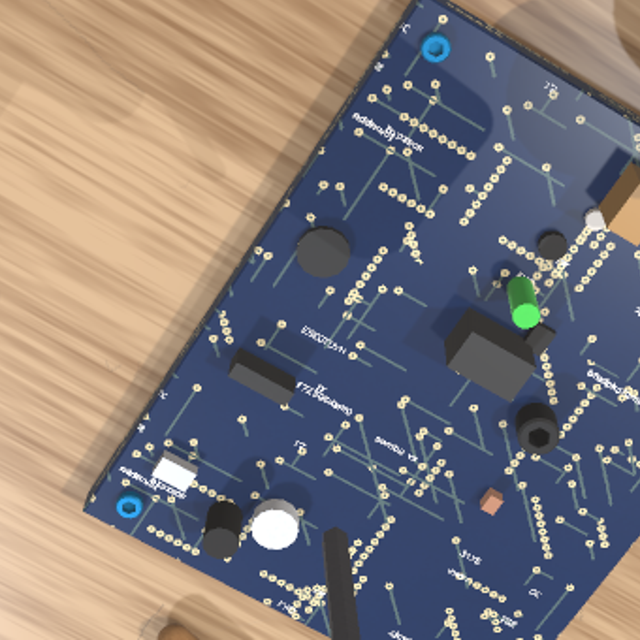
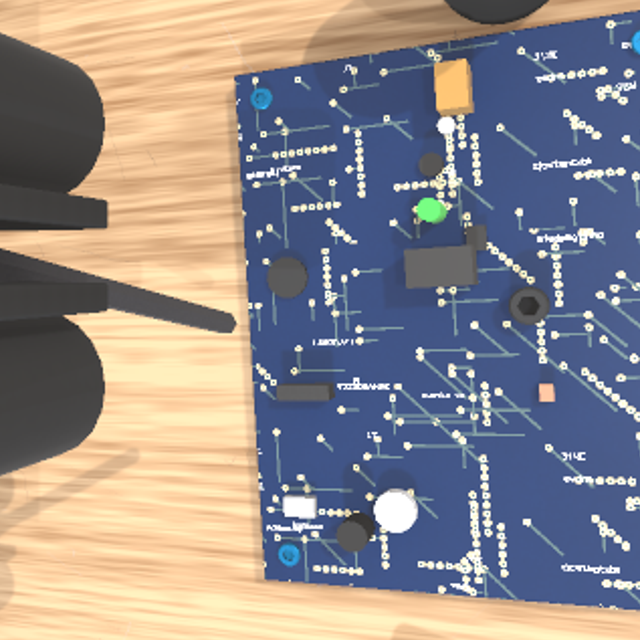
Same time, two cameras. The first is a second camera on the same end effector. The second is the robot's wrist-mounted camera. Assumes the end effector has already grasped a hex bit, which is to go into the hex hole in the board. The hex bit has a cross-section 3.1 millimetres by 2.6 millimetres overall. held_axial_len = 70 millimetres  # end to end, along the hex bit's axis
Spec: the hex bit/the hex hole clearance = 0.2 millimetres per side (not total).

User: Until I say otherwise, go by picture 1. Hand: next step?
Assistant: Tilt the hex bit's rear end 5° to the left and 6° further from the camera, pivoting on its leading end. Turn it 4° anticlockwise, as seen from its rear end. Move the hex bit 2.70 cm to the right and 2.22 cm further from the camera. Then slide it straight in.
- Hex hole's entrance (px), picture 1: (539, 438)
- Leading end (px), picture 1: (334, 538)
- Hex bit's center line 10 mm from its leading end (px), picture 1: (340, 588)
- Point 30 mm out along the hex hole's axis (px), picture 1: (565, 568)
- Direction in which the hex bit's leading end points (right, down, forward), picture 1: [-0.08, -0.21, 0.97]
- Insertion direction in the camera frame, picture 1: [0.00, -0.32, 0.95]
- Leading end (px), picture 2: (226, 323)
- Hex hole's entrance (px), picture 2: (528, 306)
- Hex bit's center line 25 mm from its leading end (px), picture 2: (149, 304)
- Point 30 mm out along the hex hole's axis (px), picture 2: (517, 313)
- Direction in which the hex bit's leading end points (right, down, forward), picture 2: [0.43, 0.14, 0.89]
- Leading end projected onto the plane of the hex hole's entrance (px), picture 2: (320, 309)
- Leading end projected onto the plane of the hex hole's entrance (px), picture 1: (341, 321)
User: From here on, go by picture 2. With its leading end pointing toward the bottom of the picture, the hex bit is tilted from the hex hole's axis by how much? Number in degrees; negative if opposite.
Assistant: 8
